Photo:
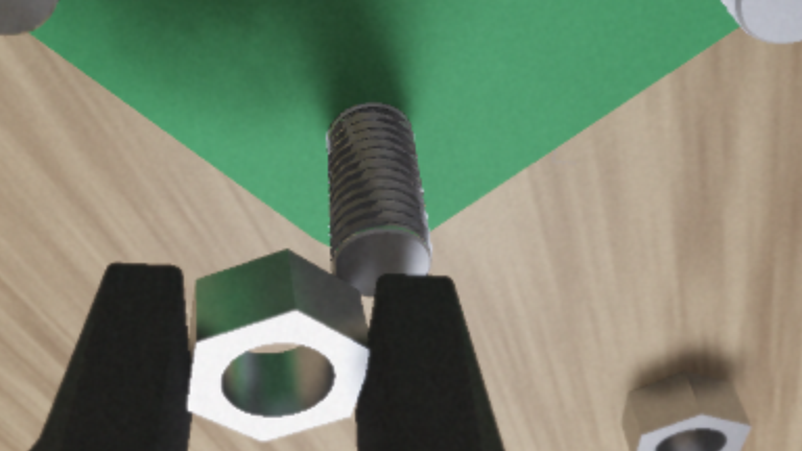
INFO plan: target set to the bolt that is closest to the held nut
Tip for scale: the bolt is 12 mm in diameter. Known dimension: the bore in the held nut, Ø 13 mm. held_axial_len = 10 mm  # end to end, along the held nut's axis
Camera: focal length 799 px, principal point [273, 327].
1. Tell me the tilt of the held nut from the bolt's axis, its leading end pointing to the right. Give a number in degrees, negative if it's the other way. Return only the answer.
-6.0
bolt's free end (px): [381, 266]
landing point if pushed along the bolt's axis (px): [271, 302]
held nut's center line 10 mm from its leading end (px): [278, 380]
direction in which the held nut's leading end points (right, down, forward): [-0.08, -0.72, 0.69]
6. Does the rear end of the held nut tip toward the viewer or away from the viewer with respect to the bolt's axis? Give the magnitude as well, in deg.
3.6° toward
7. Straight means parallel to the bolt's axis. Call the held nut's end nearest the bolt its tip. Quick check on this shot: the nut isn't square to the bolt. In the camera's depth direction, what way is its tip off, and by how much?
Away from the camera, 3.6°
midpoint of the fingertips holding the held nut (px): [277, 345]
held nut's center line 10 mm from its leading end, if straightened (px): [269, 384]
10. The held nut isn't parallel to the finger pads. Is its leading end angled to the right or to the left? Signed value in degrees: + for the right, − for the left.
-6.5
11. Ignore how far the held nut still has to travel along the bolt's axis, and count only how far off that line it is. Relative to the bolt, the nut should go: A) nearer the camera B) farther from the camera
A
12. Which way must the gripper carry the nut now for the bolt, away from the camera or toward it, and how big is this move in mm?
Toward the camera, 5.6 mm.
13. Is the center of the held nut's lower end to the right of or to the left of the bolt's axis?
left
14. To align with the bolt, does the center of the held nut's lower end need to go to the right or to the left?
right
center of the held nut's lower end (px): [271, 317]
